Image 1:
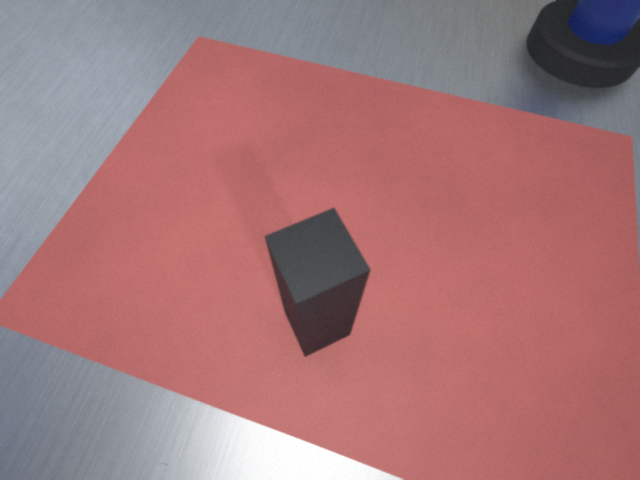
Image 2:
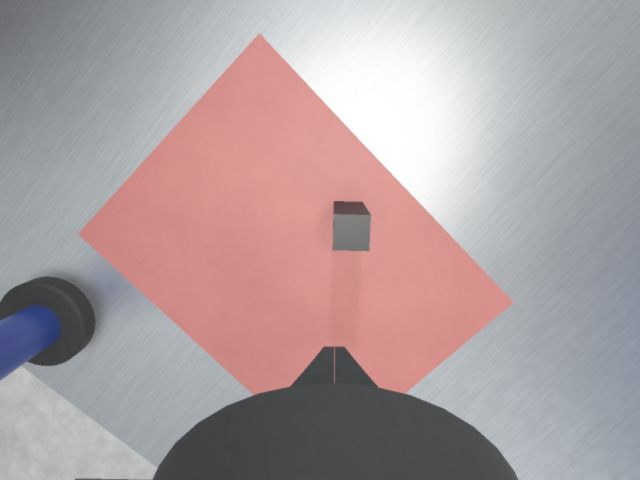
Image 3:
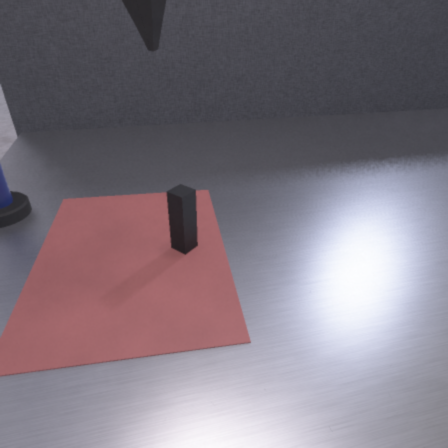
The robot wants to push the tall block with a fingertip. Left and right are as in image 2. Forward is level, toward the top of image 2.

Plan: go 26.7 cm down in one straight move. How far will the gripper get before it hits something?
About 16.7 cm
